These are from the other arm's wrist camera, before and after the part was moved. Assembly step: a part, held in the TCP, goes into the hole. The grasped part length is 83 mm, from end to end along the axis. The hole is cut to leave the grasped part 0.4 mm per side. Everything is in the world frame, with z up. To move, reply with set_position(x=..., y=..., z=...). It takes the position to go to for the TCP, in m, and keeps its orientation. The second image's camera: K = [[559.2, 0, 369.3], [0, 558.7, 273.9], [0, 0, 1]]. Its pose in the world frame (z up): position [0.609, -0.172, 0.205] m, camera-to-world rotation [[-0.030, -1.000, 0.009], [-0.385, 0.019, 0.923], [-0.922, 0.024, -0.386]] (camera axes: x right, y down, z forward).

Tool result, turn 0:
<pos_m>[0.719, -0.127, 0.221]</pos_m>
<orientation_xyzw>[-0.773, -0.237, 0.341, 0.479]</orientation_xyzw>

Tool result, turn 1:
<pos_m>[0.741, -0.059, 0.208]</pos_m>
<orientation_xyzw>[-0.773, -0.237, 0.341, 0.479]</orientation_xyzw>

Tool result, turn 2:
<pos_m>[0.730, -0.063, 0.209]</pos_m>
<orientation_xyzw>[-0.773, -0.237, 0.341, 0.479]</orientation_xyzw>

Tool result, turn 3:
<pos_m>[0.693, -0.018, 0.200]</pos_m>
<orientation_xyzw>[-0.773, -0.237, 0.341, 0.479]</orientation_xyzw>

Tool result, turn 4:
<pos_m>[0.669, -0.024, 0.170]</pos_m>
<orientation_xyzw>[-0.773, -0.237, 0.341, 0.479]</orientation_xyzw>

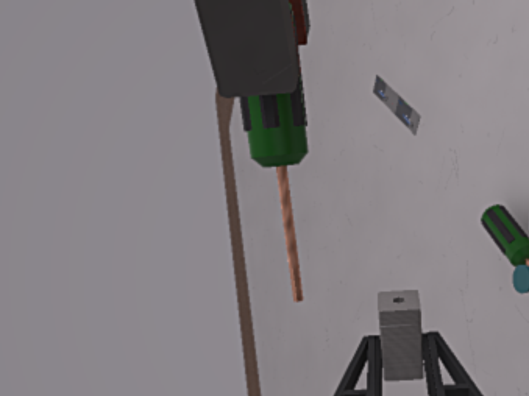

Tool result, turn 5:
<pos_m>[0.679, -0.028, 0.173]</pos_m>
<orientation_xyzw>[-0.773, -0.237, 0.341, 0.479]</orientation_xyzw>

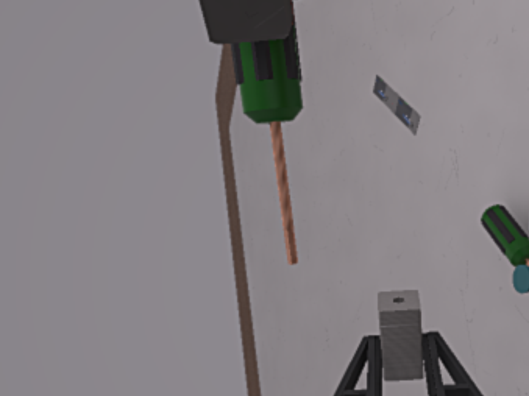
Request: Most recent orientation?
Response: [-0.773, -0.237, 0.341, 0.479]
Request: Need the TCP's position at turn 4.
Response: [0.669, -0.024, 0.170]
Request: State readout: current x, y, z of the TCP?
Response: [0.679, -0.028, 0.173]
